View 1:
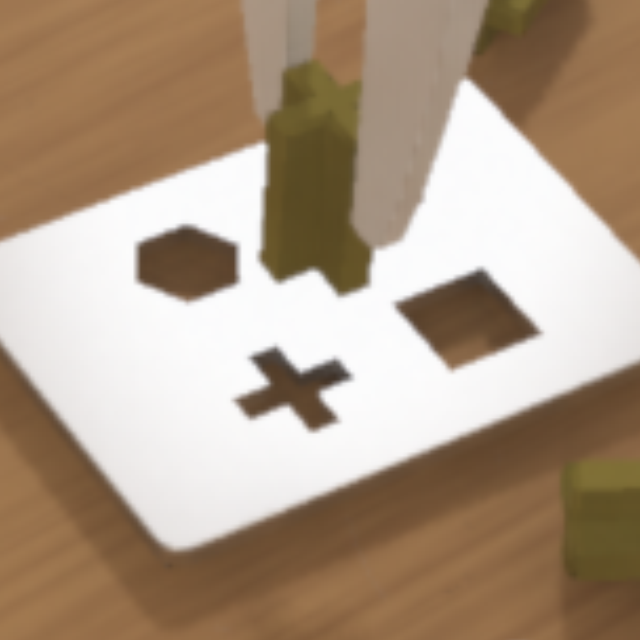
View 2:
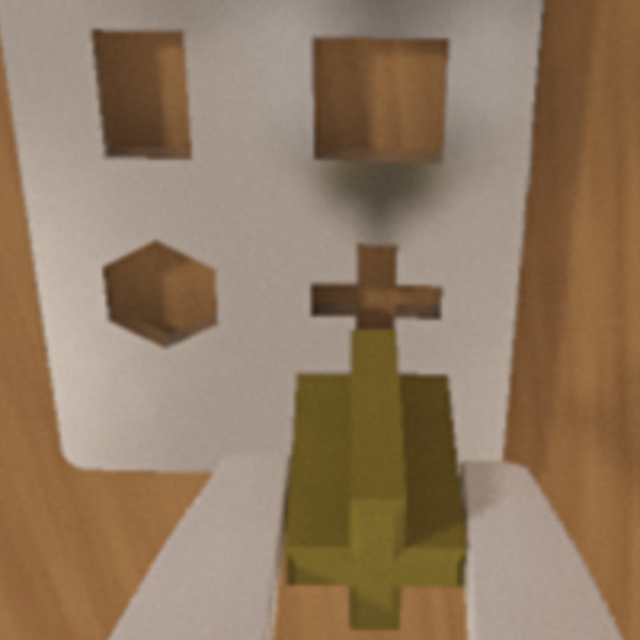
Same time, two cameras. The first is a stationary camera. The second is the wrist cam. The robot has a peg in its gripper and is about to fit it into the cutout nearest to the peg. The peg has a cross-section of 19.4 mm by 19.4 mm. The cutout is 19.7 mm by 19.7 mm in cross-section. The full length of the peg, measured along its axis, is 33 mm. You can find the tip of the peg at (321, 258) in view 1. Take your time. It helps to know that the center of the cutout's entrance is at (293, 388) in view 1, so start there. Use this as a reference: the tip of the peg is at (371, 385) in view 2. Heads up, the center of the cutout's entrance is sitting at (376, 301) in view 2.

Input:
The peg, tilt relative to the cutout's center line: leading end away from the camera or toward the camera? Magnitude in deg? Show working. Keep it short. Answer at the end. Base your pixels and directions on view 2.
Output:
Leading end at (371, 385)
30 mm back along its center line: (376, 555)
If it were straight, that would be at (365, 552)
The difference has a component of 2.7 px away from the camera
At about 6.76 px/mm, that's 2.7 / 6.76 = 0.4 mm
Its rear end leans asin(0.4 / 30) = 1° that way, so its leading end points toward the camera
So: Toward, 1°
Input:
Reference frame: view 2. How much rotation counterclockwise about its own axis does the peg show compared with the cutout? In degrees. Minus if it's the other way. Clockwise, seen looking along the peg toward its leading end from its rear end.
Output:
-1
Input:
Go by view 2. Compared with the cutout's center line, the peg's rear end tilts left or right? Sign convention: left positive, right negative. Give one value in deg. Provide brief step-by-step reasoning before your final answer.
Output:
Leading end at (371, 385)
30 mm back along its center line: (376, 555)
If it were straight, that would be at (365, 552)
The difference has a component of 11.0 px right
At about 9.22 px/mm, that's 11.0 / 9.22 = 1.2 mm
Its rear end leans asin(1.2 / 30) = 2° that way, so its leading end points left
So: -2
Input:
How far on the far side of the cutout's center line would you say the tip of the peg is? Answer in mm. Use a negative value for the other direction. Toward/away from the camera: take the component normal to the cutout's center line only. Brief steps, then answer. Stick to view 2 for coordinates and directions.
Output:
View 2: leading end at (371, 385), cutout at (376, 301)
View 1: leading end at (321, 258), cutout at (293, 388)
Let g be the gap along the axis, d the offset away from view 2's camera, and s the offset to the right in view 2
s ≈ -0.1 mm
In view 2 it looks 10.9 mm out along the axis: 0.54 g + 0.84 d = 10.9
In view 1 it looks 19.9 mm out along the axis: 0.71 g - 0.38 d - 0.59 s = 19.9
Solving: g = 26.0 mm, d = -3.7 mm
So: -3.7
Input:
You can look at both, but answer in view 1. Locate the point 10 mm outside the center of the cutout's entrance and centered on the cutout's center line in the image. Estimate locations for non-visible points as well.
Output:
(296, 342)
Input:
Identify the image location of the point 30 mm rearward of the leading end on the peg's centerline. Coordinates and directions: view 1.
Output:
(333, 113)
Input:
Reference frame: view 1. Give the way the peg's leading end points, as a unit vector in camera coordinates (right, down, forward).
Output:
[-0.09, 0.66, 0.74]
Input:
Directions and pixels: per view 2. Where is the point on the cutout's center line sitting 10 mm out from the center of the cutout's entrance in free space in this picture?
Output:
(374, 339)
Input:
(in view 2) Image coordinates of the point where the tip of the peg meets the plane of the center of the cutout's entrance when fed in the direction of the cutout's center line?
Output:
(376, 280)
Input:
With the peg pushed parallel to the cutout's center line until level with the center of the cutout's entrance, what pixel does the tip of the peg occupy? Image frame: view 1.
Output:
(313, 380)
